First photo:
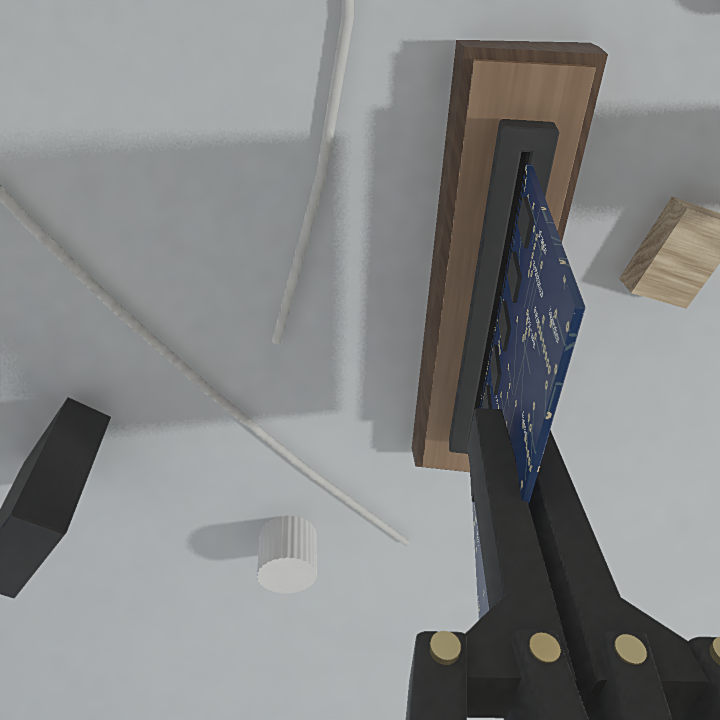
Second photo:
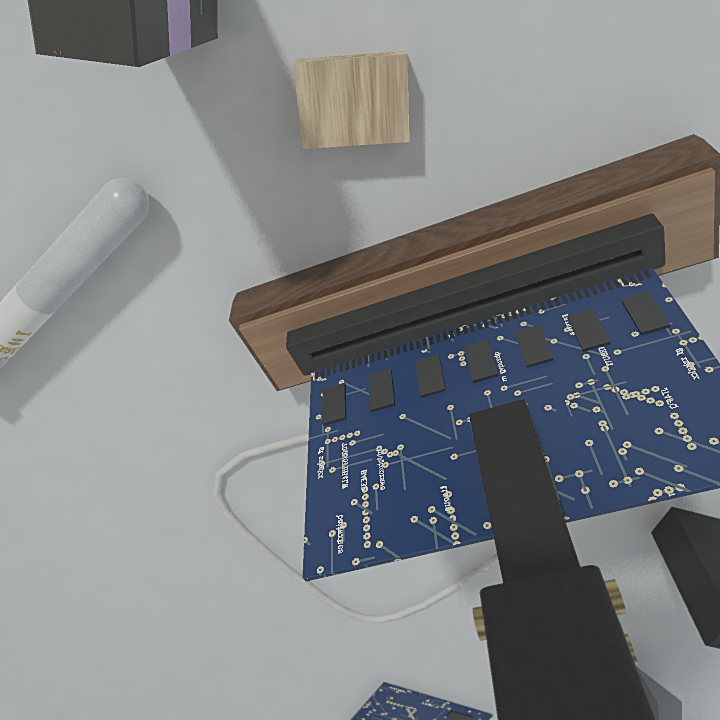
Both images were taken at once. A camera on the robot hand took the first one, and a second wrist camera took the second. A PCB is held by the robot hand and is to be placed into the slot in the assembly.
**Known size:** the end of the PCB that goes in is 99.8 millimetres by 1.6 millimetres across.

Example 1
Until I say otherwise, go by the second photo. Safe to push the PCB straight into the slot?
Yes. It's lined up and straight, so slide it straight in.
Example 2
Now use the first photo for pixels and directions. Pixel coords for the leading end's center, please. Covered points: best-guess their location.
(495, 335)
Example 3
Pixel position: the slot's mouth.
(494, 321)
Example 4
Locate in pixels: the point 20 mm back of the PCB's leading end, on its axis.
(501, 377)
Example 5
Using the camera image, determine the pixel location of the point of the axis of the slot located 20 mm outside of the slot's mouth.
(498, 360)
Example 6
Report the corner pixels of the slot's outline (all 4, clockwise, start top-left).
(520, 160), (529, 161), (475, 438), (468, 438)
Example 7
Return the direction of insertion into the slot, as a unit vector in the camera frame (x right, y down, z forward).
[0.12, -0.58, 0.80]
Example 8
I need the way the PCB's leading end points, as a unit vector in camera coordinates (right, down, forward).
[0.11, -0.59, 0.80]
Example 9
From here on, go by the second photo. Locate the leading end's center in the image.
(471, 325)
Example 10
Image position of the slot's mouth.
(467, 308)
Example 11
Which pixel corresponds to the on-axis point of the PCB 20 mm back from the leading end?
(484, 372)
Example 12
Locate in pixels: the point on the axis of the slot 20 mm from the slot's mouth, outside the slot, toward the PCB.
(479, 353)
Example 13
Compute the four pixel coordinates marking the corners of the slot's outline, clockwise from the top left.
(316, 352), (635, 252), (635, 259), (319, 357)
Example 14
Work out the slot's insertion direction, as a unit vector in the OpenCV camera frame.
[-0.03, -0.67, 0.74]
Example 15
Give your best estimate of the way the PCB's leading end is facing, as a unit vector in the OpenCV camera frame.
[-0.03, -0.67, 0.74]
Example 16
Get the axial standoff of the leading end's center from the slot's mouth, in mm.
8
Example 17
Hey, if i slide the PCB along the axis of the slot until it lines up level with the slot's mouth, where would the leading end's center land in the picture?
(467, 308)
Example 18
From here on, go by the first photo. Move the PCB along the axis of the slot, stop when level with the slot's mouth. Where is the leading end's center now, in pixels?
(494, 321)
